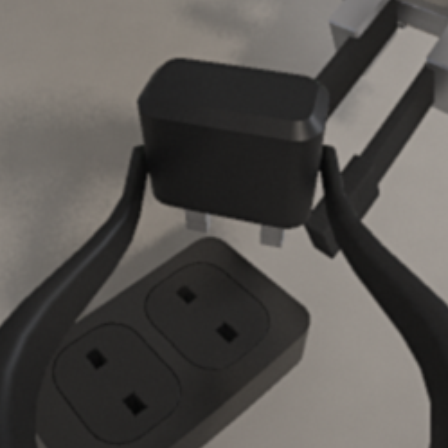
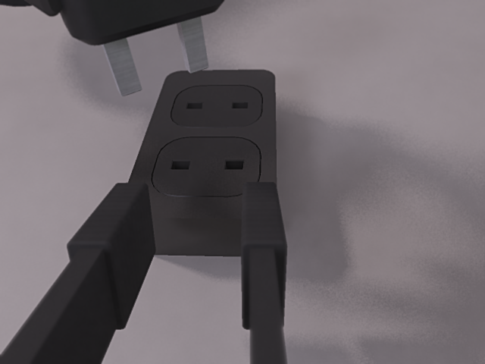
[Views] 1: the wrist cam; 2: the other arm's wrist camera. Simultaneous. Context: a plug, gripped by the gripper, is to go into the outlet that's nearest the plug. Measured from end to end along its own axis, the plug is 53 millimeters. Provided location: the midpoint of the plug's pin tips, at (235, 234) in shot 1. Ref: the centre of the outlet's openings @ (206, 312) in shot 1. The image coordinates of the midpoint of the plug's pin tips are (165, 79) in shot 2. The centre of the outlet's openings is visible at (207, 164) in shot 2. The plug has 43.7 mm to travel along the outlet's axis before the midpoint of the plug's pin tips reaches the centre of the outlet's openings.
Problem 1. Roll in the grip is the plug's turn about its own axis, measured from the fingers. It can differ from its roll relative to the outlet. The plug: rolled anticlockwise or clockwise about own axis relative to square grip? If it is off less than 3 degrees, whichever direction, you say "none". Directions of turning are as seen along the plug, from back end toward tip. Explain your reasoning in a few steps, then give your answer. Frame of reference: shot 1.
Across its tip, its midline runs from (189, 224) to (282, 243)
Square in the fingers, that would run from (186, 234) to (283, 234)
So it's rolled about 14° clockwise
Answer: clockwise
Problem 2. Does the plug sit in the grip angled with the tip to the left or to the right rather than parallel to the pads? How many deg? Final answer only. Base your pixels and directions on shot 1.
0 degrees
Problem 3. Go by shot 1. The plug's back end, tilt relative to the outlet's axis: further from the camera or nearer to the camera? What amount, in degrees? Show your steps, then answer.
If it were straight, the plug would be seen about 40° from end-on
It's seen about 37° from end-on
Its back end leans 40 - 37 = 3° nearer to the camera, so its tip points further from the camera
Answer: 3 degrees nearer
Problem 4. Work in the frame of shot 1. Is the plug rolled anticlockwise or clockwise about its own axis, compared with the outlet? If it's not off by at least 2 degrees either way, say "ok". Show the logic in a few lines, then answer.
Across its tip, its midline runs from (189, 224) to (282, 243)
Matched to the outlet, that would run from (203, 207) to (269, 263)
So it's rolled about 32° anticlockwise
Answer: anticlockwise
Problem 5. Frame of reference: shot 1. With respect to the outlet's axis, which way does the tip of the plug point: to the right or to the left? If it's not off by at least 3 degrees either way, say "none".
none
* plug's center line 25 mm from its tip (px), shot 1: (234, 175)
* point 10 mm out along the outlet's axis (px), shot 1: (204, 297)
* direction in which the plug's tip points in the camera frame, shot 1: [0.00, 0.72, 0.70]
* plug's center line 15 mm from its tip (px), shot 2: (152, 31)
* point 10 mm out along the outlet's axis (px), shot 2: (204, 145)
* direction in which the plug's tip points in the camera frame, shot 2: [0.08, 0.71, 0.70]
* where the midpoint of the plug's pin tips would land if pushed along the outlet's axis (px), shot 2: (187, 178)
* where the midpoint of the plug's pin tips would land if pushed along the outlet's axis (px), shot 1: (235, 312)
